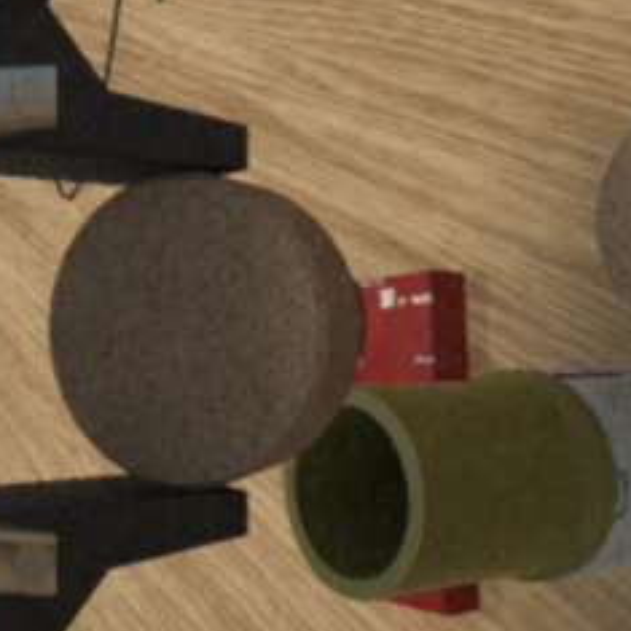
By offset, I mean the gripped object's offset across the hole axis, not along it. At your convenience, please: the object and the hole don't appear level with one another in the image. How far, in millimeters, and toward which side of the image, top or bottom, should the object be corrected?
Toward the bottom, 27.5 mm
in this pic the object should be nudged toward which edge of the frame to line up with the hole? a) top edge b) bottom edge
b
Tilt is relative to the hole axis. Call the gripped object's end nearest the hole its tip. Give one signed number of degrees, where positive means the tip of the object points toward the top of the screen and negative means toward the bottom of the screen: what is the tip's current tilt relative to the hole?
5
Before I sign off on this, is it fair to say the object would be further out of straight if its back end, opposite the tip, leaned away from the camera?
No
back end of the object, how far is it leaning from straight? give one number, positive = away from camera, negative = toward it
-31°
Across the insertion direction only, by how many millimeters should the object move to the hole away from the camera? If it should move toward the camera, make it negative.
+7.7 mm
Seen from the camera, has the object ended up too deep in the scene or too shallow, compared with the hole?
Too shallow
